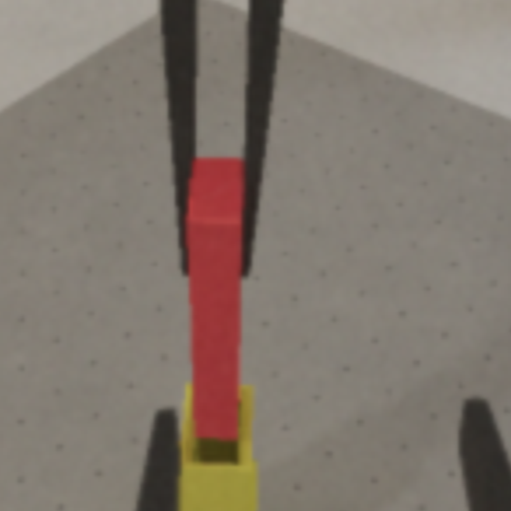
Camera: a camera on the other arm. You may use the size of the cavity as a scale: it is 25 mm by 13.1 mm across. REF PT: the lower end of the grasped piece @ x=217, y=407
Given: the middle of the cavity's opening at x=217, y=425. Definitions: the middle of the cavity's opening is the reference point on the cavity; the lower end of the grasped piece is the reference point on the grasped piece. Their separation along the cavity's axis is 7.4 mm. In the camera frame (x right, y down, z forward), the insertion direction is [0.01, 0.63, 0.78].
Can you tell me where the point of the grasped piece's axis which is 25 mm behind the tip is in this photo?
x=217, y=343
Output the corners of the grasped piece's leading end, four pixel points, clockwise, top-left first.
x=201, y=378, x=236, y=379, x=234, y=438, x=197, y=437
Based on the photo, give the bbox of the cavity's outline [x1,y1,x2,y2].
[192, 392, 241, 460]
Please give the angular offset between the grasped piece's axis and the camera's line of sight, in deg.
42
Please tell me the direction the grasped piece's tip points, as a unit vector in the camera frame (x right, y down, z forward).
[0.01, 0.63, 0.78]
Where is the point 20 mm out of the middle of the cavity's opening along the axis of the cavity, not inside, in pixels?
x=217, y=376
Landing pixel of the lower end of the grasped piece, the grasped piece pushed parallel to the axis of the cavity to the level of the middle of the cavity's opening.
x=217, y=425
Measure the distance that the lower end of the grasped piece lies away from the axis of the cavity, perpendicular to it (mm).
0.0
